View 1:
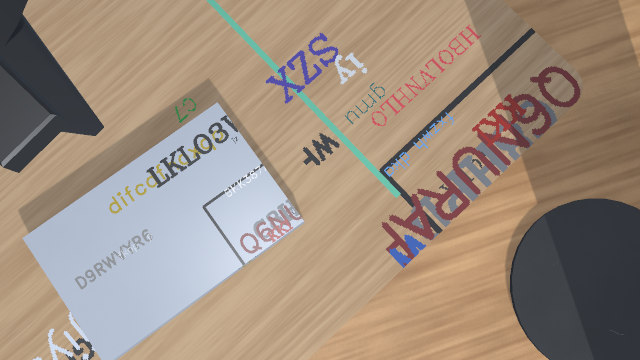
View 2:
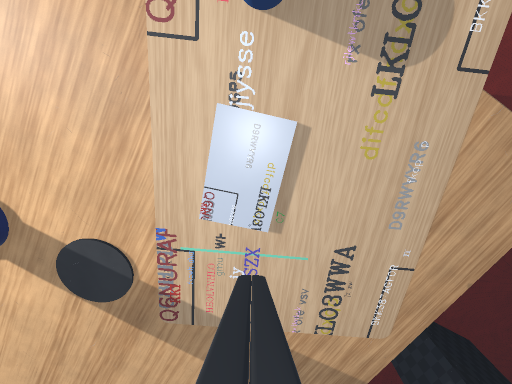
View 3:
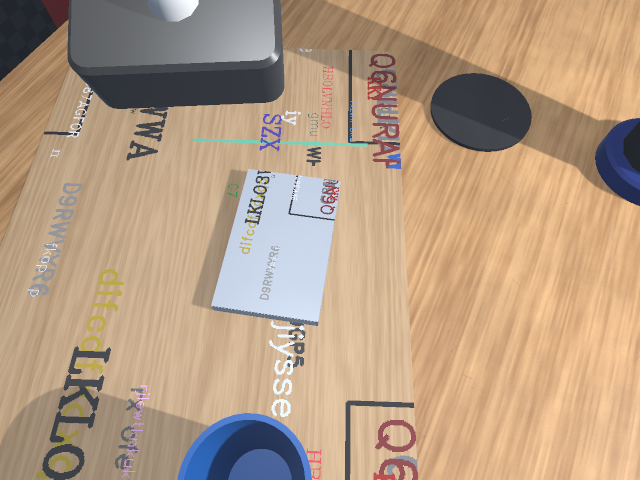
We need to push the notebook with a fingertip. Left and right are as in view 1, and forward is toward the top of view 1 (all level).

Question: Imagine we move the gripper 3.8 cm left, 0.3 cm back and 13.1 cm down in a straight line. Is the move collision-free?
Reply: Yes.
